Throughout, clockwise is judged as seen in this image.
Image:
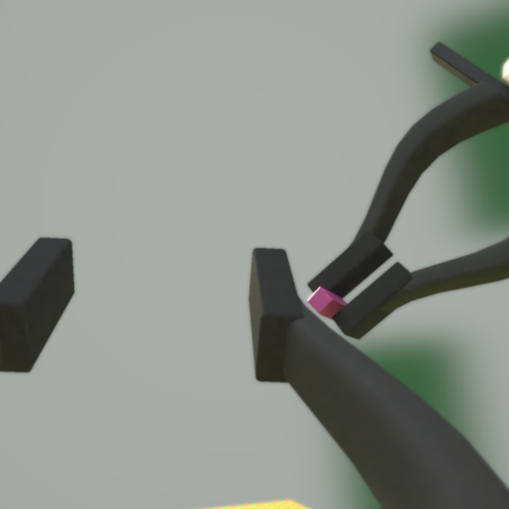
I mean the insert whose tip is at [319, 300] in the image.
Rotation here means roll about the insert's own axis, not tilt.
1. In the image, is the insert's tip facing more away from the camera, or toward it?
toward

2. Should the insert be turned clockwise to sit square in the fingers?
yes
